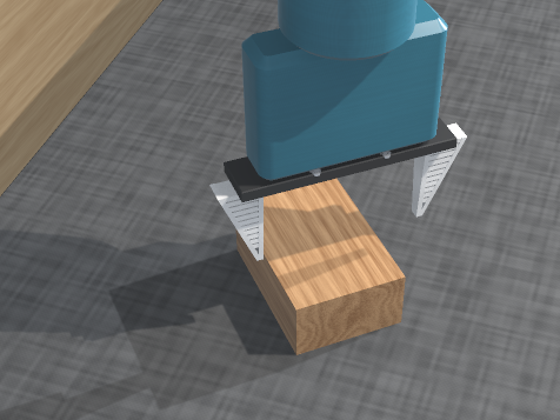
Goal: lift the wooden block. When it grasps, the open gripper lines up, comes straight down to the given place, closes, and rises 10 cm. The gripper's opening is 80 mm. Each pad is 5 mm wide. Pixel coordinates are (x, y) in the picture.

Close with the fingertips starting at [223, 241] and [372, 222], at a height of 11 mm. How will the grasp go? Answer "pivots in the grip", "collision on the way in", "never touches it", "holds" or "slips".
holds
